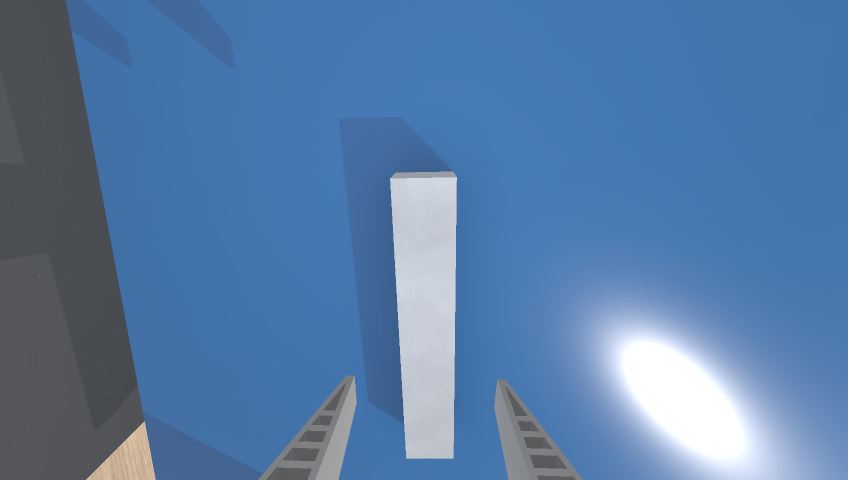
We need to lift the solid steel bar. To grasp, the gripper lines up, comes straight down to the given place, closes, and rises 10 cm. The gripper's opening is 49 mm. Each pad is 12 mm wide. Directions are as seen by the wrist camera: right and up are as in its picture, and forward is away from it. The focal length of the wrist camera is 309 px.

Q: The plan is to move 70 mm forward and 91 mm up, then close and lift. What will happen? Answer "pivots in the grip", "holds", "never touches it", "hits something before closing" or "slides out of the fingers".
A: pivots in the grip

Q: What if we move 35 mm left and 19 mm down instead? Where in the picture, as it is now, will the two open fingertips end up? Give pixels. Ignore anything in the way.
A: [254, 443] and [394, 447]

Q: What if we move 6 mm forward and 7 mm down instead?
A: [359, 399] and [491, 402]

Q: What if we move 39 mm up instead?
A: [355, 279] and [495, 282]

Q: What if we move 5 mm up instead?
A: [356, 374] and [496, 378]

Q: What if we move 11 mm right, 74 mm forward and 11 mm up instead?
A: [402, 310] and [485, 311]

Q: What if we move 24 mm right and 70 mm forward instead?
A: [424, 330] and [509, 332]
